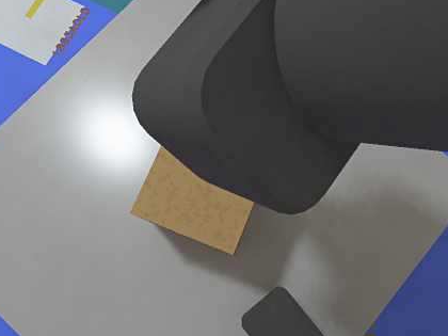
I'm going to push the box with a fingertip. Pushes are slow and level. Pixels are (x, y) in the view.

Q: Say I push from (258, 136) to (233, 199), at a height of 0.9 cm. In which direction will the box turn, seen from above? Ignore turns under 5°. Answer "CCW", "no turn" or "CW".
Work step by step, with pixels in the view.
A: In the view, it goes mostly down.
The center of mass is at (204, 199). Projected to the push's height, it's at (206, 204).
The push's line passes right of the center of mass.
Pushing down, right of the center of mass, turns it clockwise.
Answer: CW
